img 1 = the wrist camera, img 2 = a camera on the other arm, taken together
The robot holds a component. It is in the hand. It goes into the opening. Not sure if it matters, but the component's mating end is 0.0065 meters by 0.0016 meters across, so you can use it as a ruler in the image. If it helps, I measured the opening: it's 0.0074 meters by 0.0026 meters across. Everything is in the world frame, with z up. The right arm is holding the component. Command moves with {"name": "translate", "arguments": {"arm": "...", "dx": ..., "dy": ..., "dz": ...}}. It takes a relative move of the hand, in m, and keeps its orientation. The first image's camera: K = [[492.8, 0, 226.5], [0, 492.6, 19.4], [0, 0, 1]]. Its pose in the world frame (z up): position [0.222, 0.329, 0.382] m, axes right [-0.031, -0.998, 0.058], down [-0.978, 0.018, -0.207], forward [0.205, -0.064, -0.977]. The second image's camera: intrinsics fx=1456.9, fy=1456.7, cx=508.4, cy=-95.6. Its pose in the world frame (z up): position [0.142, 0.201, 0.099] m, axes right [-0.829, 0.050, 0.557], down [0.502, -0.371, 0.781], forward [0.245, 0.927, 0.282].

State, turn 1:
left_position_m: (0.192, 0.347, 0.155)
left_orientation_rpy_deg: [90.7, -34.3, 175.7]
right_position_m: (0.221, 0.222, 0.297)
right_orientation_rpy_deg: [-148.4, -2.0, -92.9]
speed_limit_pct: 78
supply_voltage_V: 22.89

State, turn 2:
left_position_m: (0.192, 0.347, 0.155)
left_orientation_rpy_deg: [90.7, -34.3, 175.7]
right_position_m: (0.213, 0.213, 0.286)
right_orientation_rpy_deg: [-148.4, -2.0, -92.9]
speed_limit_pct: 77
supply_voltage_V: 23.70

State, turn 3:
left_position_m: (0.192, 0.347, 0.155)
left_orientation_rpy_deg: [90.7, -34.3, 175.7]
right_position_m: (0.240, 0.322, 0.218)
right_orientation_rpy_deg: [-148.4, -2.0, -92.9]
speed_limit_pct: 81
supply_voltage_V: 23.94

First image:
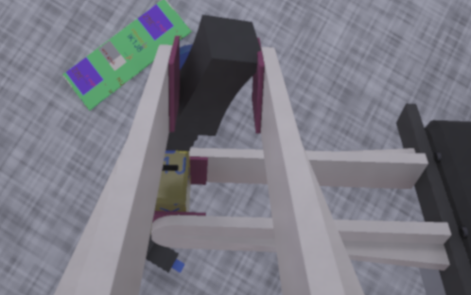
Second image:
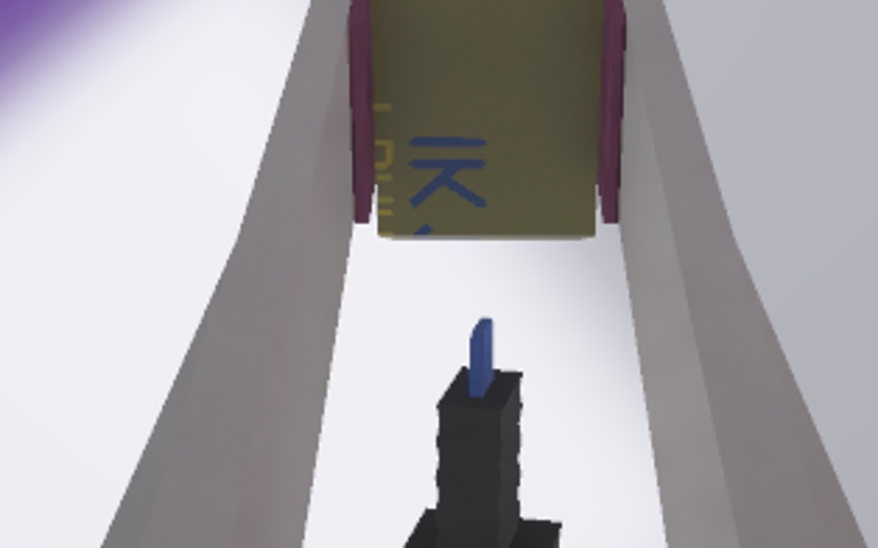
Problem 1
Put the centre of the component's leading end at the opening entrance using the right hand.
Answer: {"name": "translate", "arguments": {"arm": "right", "dx": -0.007, "dy": 0.000, "dz": -0.015}}
